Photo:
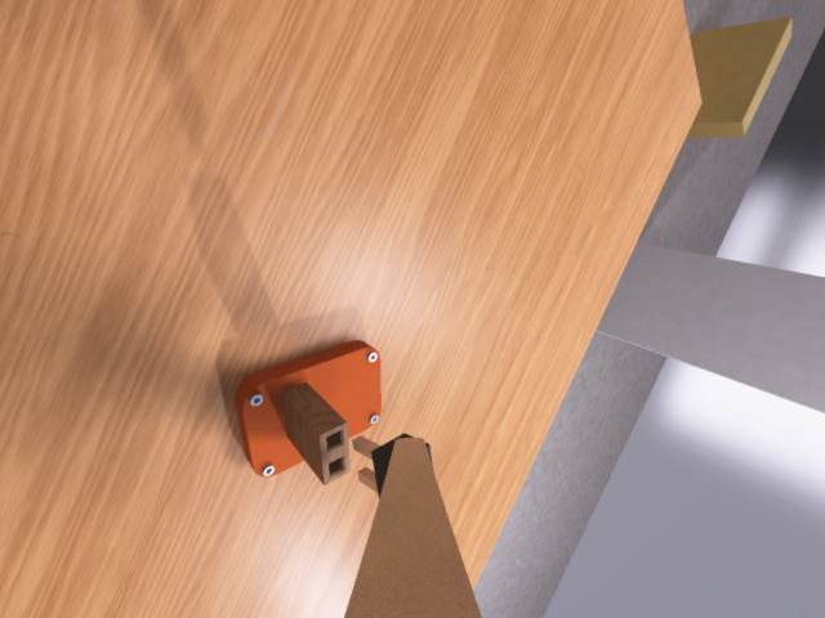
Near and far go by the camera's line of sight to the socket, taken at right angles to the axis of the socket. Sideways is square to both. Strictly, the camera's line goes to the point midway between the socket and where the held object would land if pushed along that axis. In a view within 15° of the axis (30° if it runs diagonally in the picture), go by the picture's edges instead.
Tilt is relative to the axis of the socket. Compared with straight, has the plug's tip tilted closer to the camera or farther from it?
Farther from the camera.

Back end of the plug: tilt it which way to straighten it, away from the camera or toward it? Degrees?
Away from the camera, 12°

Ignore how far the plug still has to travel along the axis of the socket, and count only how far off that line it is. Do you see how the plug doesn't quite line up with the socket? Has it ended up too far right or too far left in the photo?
It's ended up too far right.

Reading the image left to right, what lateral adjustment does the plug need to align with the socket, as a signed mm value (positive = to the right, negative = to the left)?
-5.1 mm

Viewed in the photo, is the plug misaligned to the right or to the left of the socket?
Right

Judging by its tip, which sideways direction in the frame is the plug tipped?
Left
